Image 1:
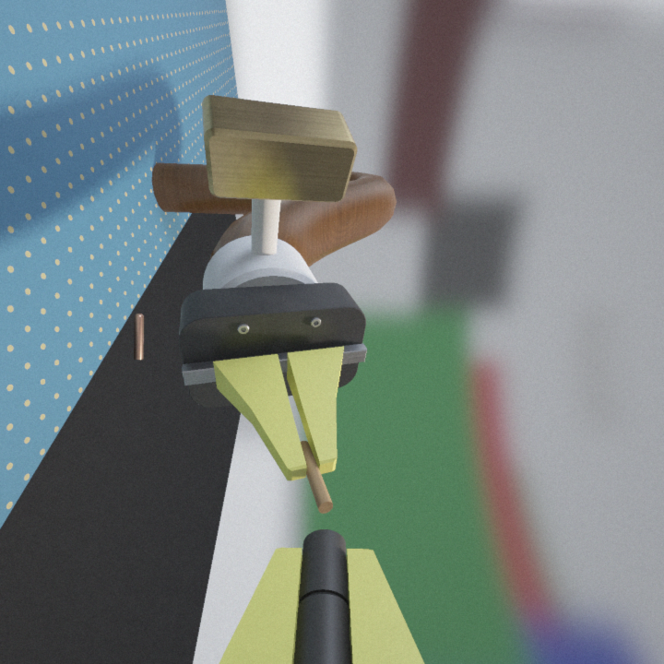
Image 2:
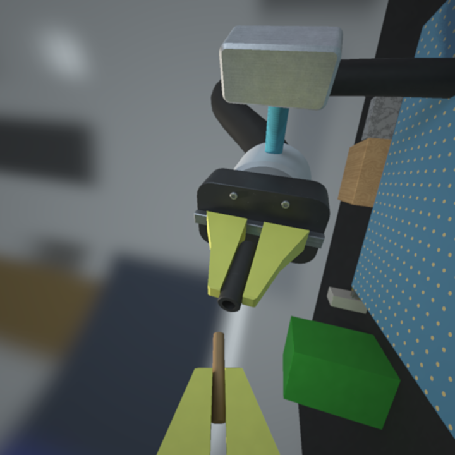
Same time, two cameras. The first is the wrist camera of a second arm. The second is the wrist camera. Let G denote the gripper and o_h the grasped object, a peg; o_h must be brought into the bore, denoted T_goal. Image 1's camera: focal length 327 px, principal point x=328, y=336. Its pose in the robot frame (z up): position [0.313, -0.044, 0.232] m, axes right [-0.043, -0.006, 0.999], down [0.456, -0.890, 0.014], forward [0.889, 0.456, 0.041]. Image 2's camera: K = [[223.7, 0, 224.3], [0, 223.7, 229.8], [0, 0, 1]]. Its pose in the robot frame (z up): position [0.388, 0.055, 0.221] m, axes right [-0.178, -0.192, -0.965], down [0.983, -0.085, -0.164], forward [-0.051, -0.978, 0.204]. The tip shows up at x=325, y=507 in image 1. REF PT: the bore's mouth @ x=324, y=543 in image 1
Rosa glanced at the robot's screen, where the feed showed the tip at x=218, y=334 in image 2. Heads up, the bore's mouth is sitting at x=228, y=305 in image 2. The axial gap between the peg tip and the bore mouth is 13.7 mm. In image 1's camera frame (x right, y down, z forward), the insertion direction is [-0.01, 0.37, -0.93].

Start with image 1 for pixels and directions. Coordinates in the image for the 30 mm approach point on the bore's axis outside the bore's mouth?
x=325, y=462
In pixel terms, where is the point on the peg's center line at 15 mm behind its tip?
x=313, y=473
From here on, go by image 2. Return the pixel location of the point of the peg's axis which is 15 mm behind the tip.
x=218, y=372
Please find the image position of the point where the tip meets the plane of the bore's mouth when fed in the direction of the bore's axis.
x=227, y=308
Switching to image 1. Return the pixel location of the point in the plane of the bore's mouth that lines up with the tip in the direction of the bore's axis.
x=325, y=550
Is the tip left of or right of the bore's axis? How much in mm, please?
0.2 mm right
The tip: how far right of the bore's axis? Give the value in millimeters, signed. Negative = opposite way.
0.2
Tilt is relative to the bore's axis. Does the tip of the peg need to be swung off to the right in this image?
No.
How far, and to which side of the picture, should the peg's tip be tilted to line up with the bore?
18° to the left
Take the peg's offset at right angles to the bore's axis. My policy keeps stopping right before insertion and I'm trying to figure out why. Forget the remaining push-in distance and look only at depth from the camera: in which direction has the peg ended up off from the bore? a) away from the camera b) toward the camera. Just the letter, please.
a
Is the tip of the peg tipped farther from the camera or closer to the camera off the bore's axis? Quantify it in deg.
0 deg
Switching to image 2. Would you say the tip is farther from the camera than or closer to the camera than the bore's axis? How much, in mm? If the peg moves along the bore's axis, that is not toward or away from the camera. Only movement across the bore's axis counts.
2.8 mm farther
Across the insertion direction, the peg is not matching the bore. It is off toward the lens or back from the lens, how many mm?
Back from the lens, 2.8 mm.
